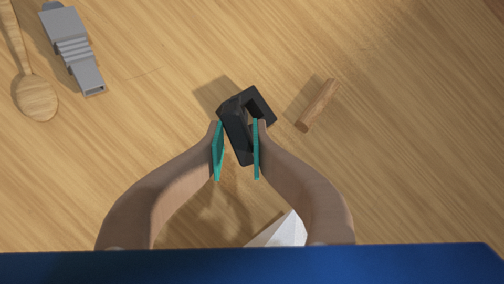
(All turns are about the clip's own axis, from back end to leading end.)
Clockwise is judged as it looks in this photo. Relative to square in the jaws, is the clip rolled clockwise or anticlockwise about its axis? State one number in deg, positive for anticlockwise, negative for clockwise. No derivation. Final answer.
+19
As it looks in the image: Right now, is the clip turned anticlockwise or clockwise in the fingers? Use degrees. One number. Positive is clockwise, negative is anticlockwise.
-19
